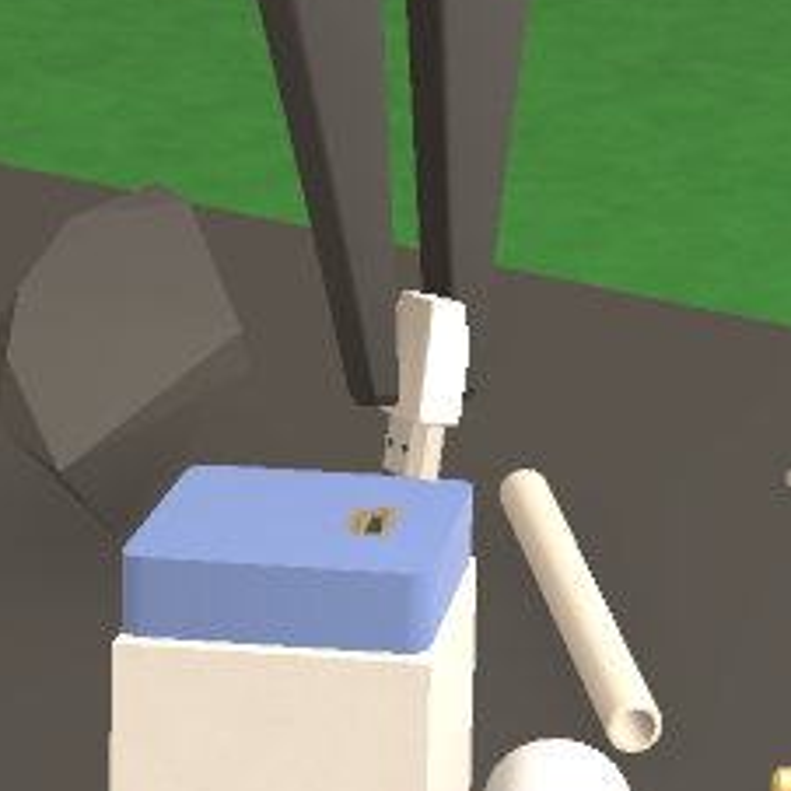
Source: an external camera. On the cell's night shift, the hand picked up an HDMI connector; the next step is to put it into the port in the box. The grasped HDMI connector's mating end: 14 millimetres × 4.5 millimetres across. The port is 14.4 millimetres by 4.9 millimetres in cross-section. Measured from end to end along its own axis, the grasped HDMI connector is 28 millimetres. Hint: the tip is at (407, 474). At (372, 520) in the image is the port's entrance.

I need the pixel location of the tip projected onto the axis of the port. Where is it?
(373, 480)
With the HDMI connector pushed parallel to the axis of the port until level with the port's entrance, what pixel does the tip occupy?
(406, 514)
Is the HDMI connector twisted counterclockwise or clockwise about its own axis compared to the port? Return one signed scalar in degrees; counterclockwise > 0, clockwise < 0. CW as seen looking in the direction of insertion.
+29
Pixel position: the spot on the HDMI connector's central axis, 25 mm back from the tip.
(429, 315)
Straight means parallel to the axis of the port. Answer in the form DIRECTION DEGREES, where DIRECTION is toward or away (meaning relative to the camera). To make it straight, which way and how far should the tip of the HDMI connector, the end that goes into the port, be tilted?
away 9
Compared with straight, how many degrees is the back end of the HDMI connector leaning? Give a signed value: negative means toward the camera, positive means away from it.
+9°
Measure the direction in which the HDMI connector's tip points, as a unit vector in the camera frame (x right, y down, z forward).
[-0.14, 0.99, 0.00]
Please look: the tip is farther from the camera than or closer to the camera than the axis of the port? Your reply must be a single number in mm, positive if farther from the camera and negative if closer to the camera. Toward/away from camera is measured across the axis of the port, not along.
+3.7
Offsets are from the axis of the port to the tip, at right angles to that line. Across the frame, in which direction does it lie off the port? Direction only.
right
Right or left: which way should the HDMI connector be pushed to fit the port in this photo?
It should be pushed to the left.
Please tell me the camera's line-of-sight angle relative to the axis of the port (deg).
74°
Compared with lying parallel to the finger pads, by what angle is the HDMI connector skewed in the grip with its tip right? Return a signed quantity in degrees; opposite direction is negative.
-9
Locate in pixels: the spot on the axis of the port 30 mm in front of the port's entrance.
(376, 331)
